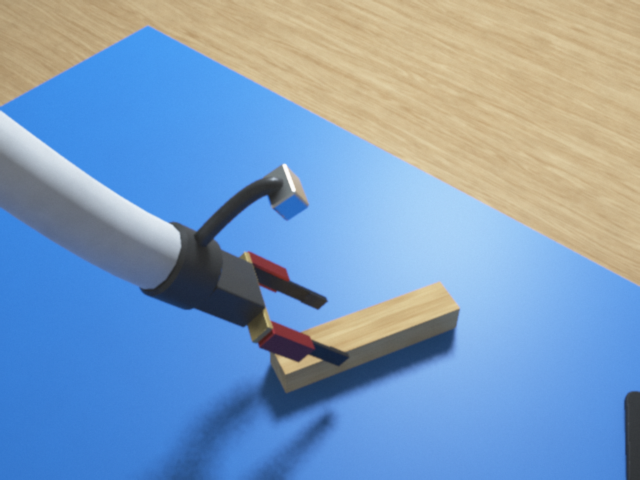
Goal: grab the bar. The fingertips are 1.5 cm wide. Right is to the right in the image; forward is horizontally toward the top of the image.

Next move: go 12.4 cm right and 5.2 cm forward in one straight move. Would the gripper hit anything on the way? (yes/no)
no
